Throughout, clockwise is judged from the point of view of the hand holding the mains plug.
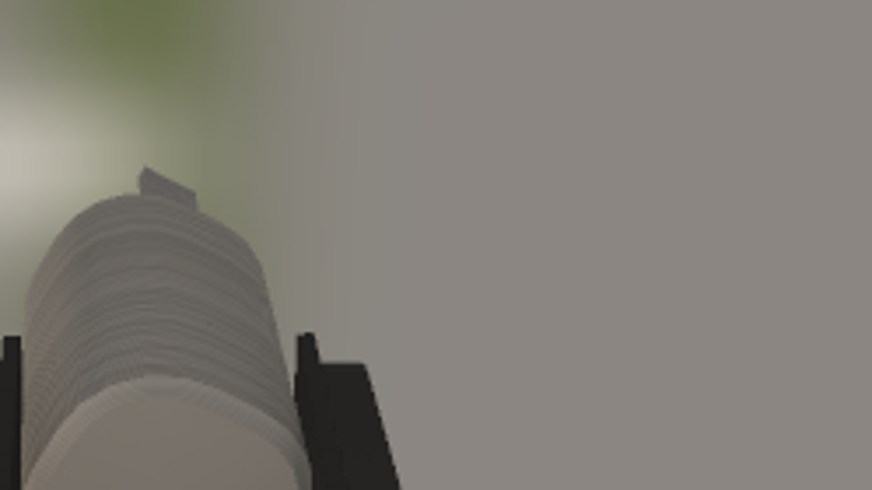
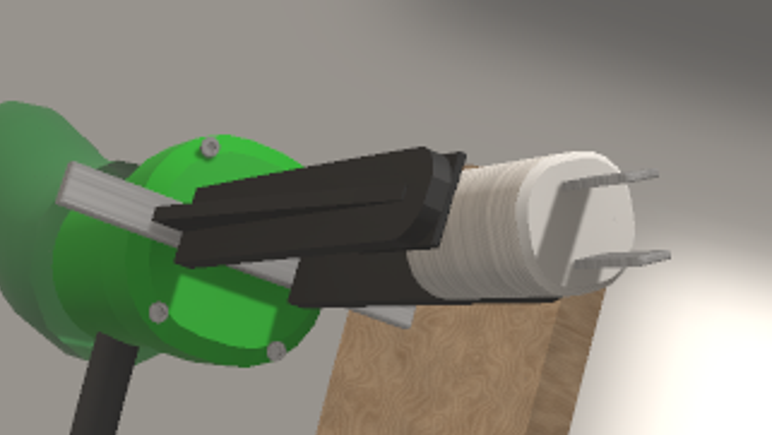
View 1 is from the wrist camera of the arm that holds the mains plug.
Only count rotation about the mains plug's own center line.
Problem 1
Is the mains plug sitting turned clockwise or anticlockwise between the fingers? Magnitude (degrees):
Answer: clockwise, 30°

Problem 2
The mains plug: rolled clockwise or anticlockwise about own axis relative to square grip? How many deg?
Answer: clockwise, 30°
